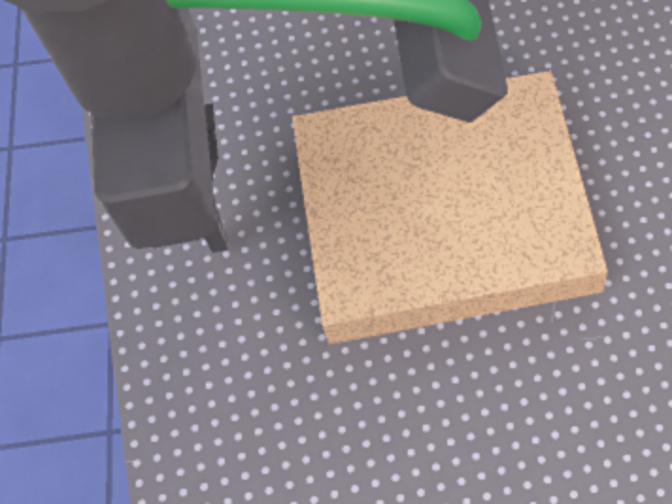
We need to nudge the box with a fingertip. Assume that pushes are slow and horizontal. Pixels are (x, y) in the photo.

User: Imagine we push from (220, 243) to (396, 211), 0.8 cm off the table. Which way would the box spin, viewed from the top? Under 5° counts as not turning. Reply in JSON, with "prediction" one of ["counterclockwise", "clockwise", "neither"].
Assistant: {"prediction": "neither"}
